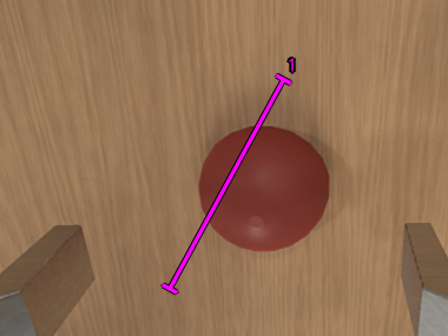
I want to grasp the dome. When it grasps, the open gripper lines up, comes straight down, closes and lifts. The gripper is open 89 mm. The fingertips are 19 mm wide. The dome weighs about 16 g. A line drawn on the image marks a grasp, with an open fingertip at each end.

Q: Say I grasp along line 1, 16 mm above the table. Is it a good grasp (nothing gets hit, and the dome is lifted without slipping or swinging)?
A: No.
